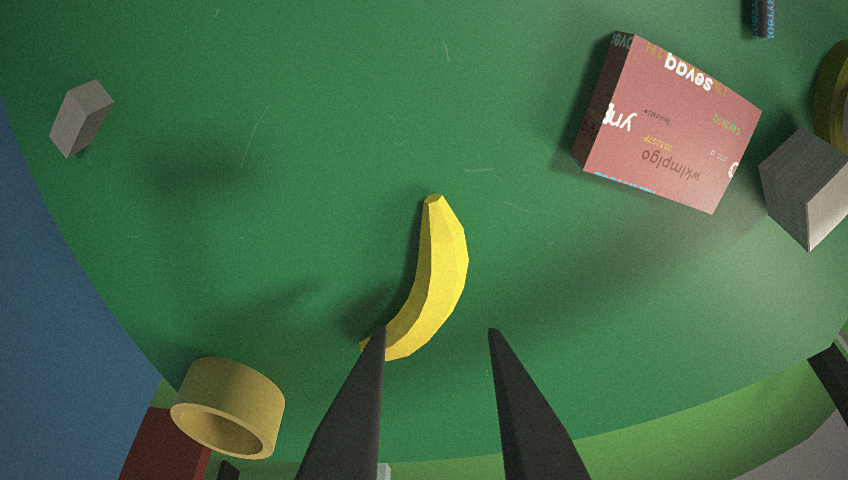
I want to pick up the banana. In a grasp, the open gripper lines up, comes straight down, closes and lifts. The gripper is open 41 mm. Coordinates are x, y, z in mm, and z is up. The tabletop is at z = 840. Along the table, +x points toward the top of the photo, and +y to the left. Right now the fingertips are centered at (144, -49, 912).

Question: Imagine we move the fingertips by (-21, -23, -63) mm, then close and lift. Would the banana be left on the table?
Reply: Yes.
